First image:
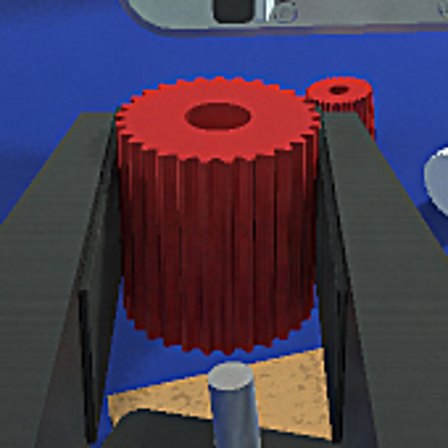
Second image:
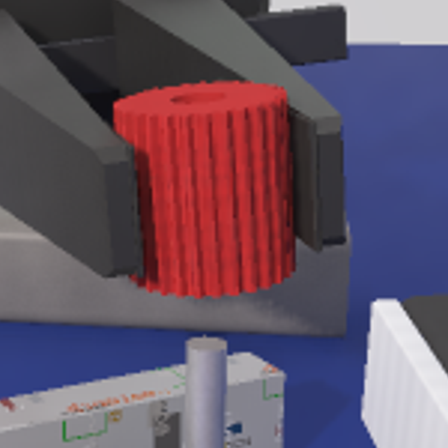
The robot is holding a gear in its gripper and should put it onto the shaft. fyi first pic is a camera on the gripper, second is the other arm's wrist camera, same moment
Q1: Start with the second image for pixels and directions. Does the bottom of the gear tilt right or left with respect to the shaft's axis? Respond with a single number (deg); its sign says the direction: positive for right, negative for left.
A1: 5
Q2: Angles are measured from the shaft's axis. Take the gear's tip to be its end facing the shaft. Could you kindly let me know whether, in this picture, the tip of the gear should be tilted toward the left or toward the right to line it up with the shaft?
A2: The tip should be tilted toward the left.
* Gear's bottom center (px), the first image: (219, 299)
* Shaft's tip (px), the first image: (230, 375)
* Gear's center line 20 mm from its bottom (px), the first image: (217, 132)
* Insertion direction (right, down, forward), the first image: [0.09, 0.92, 0.39]
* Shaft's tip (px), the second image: (206, 344)
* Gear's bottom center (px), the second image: (211, 269)
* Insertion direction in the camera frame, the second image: [0.02, 0.97, 0.24]
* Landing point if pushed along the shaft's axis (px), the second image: (209, 344)
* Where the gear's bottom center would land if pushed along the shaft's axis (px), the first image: (227, 375)
